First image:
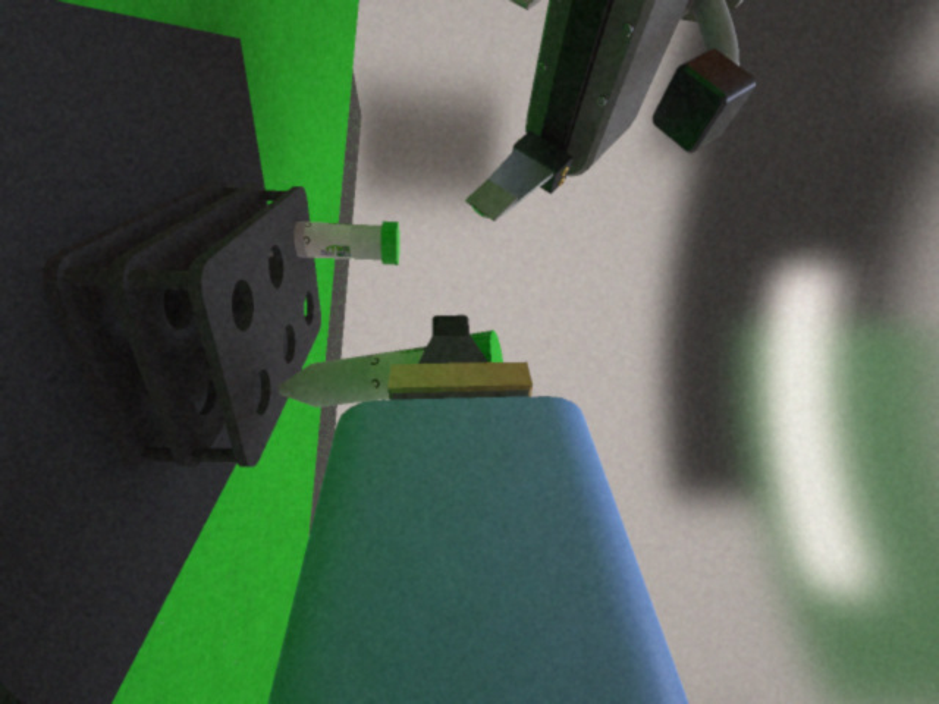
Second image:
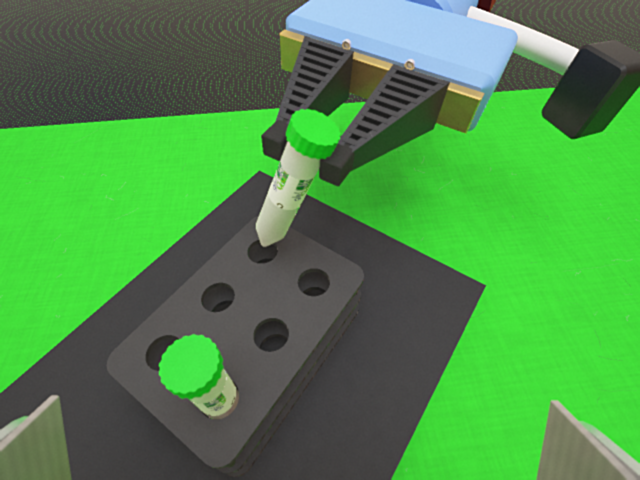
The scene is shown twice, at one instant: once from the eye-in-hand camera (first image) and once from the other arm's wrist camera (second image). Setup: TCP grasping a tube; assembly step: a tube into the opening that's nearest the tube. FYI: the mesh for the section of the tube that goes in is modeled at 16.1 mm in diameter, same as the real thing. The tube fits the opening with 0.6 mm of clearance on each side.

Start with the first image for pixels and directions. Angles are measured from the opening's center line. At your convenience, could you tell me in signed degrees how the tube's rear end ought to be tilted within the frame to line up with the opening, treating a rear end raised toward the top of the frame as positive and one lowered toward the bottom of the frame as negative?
-7°

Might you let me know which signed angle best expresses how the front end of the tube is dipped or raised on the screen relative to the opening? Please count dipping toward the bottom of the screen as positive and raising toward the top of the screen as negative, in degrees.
+7°

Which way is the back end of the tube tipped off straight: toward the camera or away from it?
The back end is tipped toward the camera.

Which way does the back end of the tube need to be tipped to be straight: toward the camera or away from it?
The back end needs to be tipped away from the camera.

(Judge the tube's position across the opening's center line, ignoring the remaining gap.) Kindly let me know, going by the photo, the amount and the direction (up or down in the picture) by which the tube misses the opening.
Up, 1.1 mm

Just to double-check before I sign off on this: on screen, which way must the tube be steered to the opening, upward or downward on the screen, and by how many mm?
Downward, 1.1 mm

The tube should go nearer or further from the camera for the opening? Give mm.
Further, 1.8 mm.
